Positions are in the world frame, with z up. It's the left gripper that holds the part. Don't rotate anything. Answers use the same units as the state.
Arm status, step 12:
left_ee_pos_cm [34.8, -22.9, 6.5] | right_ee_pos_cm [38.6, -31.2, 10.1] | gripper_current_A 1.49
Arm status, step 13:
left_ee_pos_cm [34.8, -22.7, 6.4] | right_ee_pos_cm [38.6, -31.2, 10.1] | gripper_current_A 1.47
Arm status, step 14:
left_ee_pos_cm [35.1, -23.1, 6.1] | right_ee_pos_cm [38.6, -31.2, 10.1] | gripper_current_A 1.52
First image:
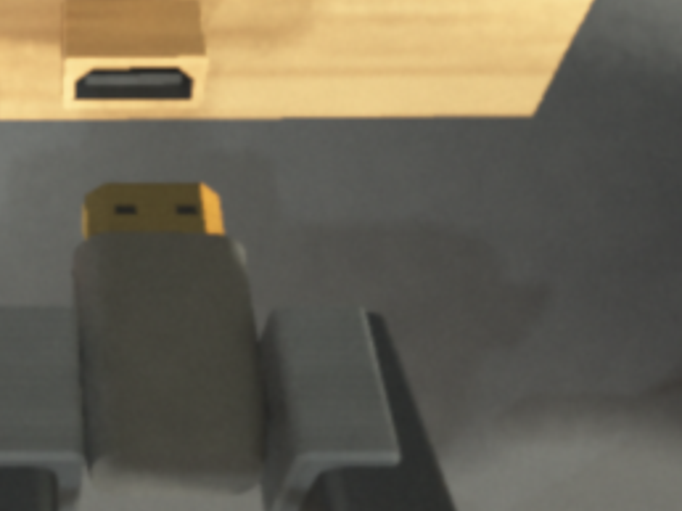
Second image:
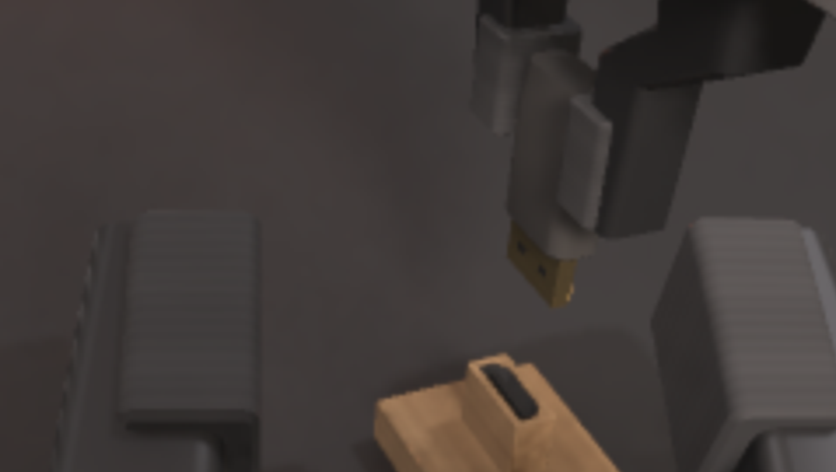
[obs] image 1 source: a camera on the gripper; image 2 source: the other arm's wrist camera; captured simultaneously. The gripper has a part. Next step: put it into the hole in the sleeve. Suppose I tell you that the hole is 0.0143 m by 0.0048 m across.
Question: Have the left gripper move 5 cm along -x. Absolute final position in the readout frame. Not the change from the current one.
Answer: [30.1, -23.1, 6.1]
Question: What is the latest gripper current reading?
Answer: 1.52 A
